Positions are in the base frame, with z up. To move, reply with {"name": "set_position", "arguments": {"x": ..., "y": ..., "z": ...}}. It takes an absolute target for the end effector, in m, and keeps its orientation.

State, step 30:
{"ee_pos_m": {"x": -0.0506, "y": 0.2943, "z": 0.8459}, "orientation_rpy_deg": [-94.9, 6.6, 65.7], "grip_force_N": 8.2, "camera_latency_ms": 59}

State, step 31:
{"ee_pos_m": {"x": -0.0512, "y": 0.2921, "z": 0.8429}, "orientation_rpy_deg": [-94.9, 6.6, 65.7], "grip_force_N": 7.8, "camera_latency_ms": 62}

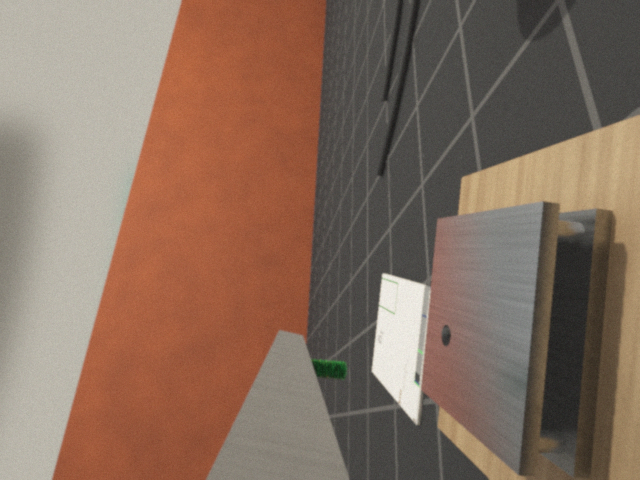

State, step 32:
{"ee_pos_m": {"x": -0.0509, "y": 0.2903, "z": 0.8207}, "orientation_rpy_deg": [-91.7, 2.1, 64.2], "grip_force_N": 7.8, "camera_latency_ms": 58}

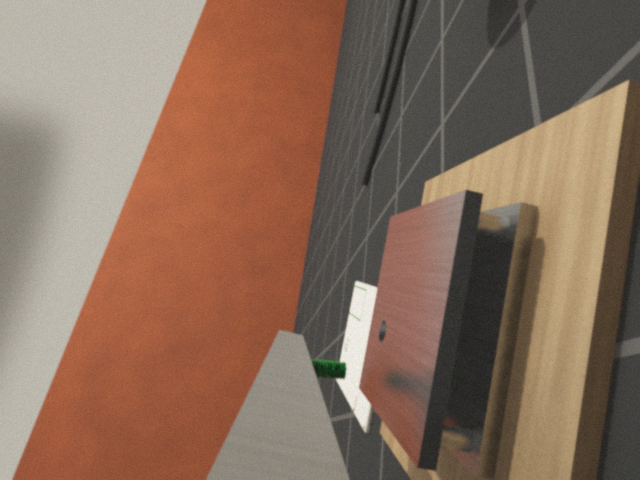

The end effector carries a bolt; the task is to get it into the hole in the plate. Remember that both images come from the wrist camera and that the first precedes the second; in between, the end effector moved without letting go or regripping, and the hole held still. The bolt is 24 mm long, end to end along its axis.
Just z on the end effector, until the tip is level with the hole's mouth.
{"name": "set_position", "arguments": {"x": -0.0509, "y": 0.2903, "z": 0.8132}}
